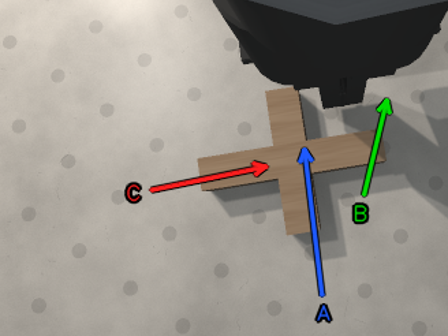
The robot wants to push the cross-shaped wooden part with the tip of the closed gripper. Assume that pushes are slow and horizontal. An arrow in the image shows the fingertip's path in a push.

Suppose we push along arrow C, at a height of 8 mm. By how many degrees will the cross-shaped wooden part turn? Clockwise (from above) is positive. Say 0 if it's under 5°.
0
